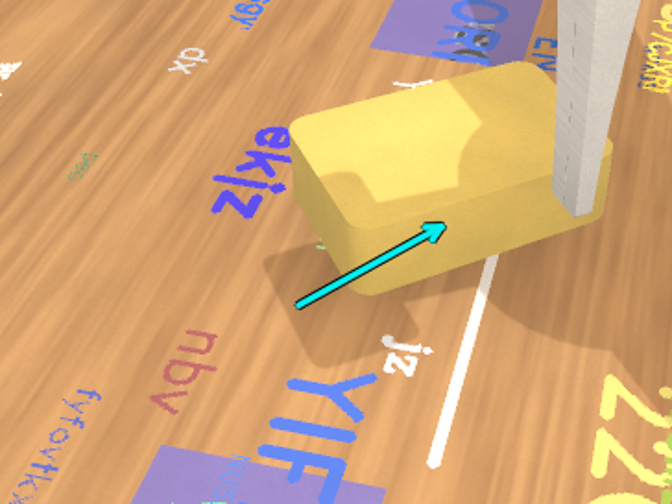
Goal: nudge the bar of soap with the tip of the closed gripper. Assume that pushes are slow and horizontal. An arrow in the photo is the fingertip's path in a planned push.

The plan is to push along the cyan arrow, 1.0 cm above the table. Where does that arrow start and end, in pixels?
From (298, 305) to (441, 226)

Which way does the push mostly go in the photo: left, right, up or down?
right

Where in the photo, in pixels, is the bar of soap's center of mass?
(450, 169)

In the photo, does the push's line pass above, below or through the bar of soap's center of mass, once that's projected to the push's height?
Below it

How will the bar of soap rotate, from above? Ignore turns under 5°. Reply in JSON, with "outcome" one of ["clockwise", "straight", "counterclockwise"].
{"outcome": "counterclockwise"}
